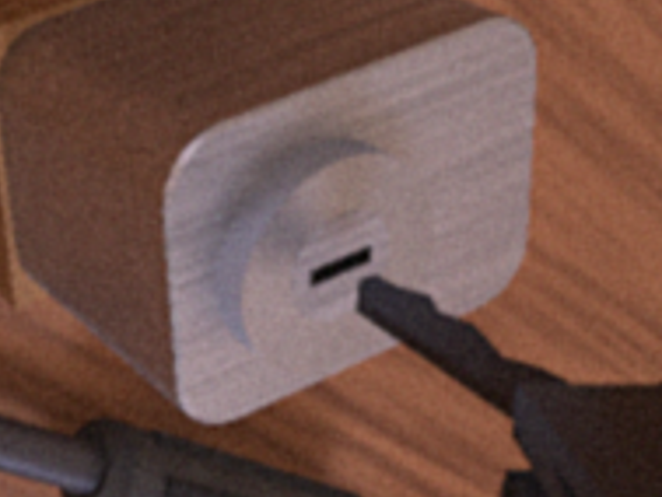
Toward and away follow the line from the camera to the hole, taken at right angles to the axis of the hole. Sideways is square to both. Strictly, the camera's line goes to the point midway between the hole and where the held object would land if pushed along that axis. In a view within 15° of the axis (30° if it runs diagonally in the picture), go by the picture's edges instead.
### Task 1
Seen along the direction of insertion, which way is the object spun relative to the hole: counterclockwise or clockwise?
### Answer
It's spun clockwise.
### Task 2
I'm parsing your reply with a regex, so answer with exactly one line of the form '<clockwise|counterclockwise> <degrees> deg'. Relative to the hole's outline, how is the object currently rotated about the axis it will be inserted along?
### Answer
clockwise 8 deg
